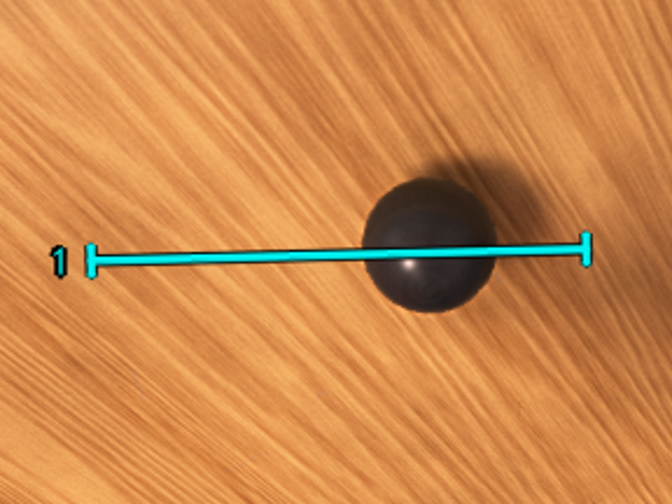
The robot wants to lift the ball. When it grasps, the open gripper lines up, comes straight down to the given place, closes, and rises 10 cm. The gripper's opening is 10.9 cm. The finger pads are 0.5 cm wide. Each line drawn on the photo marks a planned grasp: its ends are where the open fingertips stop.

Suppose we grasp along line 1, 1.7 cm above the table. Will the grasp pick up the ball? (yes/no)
yes
